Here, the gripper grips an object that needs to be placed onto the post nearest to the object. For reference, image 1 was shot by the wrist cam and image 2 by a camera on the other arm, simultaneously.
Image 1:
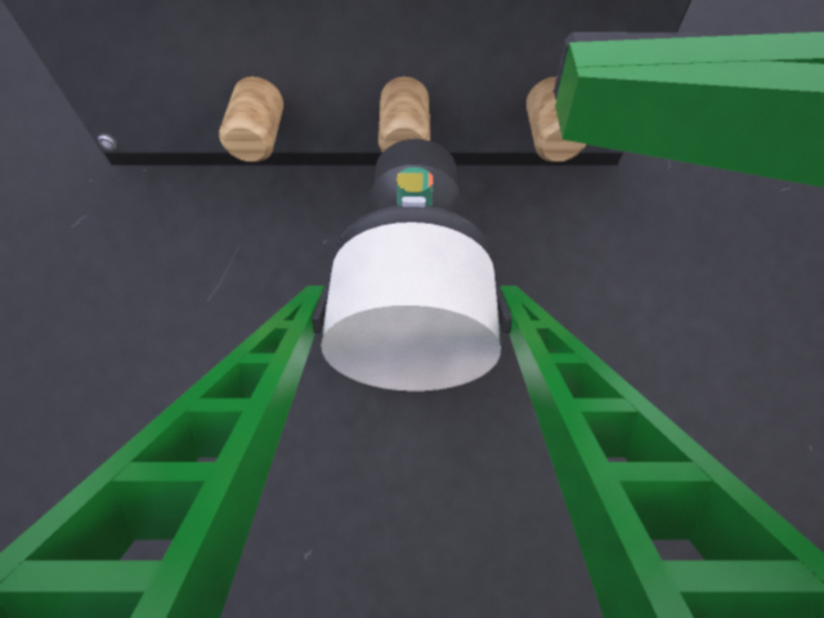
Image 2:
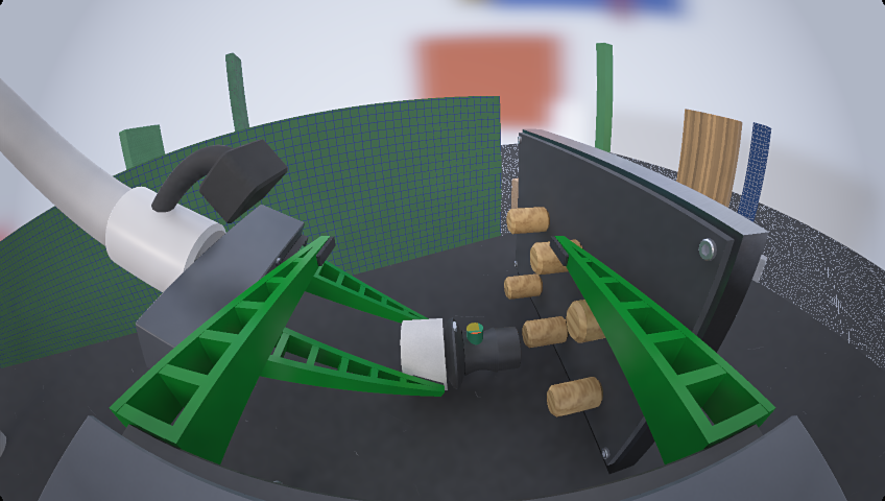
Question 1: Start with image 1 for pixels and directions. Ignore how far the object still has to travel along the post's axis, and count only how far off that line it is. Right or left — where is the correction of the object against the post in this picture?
Left
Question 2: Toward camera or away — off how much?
5.7 mm away from the camera.
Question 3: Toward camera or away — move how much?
5.7 mm toward the camera.
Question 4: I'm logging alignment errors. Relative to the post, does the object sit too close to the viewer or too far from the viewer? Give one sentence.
It sits too far from the viewer.
